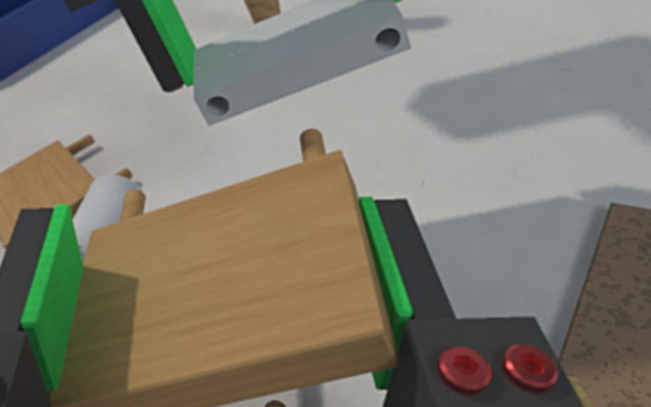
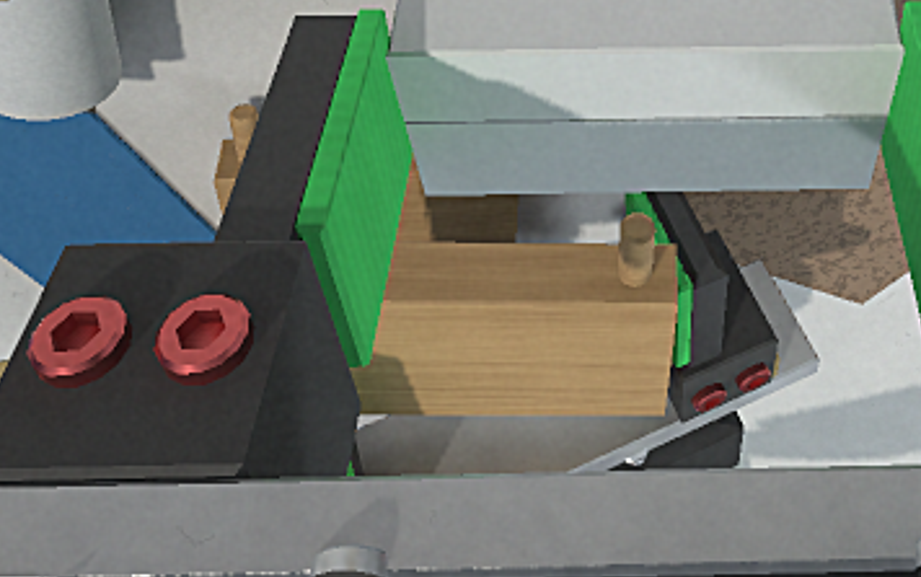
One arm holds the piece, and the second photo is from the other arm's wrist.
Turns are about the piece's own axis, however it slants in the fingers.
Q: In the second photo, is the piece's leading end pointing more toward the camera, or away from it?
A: Toward
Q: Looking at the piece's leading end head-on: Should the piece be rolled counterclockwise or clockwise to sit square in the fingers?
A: Counterclockwise
